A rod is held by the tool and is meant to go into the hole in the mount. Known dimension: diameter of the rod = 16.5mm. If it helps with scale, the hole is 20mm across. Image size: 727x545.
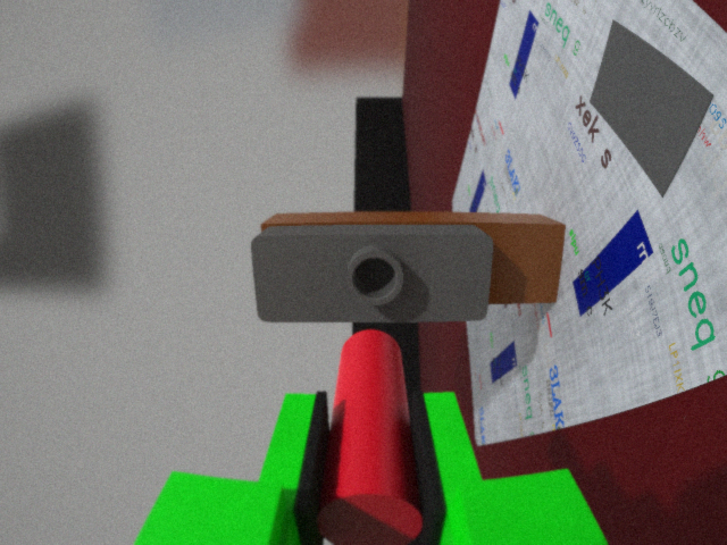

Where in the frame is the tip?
x=370, y=356
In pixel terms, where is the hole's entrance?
x=374, y=279
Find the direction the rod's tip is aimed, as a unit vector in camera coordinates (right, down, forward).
[0.02, -0.29, 0.96]
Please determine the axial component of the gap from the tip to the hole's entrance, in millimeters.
84.4
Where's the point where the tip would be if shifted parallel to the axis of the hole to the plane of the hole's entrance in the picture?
x=370, y=269
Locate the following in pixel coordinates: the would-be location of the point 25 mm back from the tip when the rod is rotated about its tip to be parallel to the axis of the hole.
x=371, y=411
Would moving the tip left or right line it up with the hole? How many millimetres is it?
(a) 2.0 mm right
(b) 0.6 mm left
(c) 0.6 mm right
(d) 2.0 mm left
a
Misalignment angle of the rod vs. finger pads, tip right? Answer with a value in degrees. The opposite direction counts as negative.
0.5
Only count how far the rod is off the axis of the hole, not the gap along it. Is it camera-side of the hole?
Yes.
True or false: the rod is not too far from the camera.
True
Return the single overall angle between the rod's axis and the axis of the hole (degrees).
0.3
